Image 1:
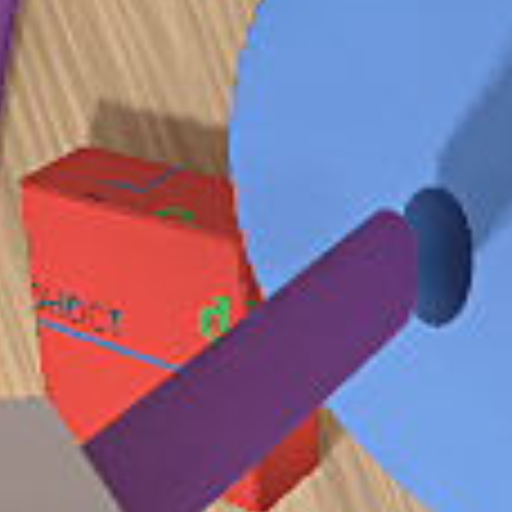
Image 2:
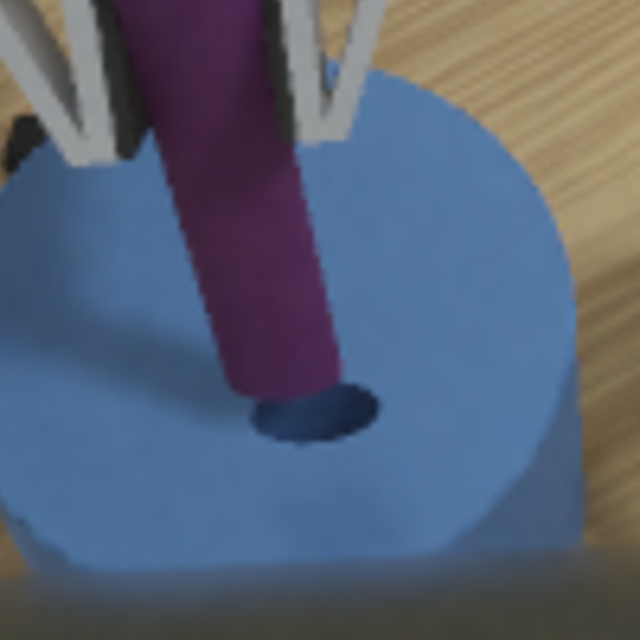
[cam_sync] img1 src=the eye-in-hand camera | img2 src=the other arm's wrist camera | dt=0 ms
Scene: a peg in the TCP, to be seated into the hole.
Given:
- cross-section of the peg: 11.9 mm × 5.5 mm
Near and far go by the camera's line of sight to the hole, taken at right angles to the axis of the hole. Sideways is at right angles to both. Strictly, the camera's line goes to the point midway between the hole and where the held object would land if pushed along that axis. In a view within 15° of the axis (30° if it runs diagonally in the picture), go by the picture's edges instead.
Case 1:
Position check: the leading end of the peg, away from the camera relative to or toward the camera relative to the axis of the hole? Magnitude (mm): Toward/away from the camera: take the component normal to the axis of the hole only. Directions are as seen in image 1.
Toward, 2 mm
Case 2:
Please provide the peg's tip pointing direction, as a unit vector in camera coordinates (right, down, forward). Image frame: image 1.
[0.66, -0.31, 0.69]
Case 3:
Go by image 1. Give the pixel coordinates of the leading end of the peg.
(386, 273)
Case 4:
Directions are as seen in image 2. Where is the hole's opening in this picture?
(315, 412)
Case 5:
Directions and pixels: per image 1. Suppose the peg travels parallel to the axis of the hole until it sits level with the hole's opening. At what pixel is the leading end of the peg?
(435, 235)
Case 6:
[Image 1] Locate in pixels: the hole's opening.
(434, 257)
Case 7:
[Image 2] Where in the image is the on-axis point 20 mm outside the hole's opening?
(291, 314)
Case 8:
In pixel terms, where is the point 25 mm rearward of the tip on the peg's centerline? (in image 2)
(248, 236)
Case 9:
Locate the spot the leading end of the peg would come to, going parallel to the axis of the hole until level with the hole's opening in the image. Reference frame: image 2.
(295, 414)
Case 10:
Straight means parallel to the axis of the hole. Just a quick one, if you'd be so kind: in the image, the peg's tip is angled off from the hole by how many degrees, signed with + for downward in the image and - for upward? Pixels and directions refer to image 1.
-2°
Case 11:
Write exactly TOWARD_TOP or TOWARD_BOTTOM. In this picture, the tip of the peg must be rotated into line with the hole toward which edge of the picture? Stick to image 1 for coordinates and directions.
TOWARD_BOTTOM
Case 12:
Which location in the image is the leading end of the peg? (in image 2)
(285, 376)
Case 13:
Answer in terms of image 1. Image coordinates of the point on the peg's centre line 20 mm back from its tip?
(254, 386)
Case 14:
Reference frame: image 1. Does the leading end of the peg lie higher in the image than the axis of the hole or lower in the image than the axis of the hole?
Higher
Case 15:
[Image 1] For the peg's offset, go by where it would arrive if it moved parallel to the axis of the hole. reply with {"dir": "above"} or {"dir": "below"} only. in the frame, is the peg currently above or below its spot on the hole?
{"dir": "above"}
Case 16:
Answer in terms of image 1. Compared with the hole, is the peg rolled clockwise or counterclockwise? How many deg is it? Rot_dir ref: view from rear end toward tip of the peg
0 degrees
